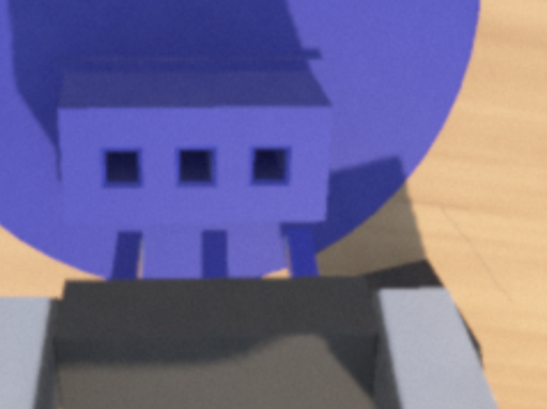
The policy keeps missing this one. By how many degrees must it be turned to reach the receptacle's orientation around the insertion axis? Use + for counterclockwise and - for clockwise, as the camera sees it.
-2°
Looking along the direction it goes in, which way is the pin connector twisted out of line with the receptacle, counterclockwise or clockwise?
It's twisted 2° counterclockwise out of line.
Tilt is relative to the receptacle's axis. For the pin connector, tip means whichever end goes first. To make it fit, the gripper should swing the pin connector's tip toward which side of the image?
Left
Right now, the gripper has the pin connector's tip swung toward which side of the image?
Right
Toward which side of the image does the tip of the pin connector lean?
Right
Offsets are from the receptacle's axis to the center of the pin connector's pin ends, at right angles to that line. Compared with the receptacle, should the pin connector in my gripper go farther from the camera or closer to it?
It should go closer to the camera.
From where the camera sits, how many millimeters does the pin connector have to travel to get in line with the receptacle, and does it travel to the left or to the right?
0.8 mm, to the left
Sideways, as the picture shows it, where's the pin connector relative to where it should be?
Too far right
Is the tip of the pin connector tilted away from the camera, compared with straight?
No
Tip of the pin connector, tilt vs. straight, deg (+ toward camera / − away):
5°
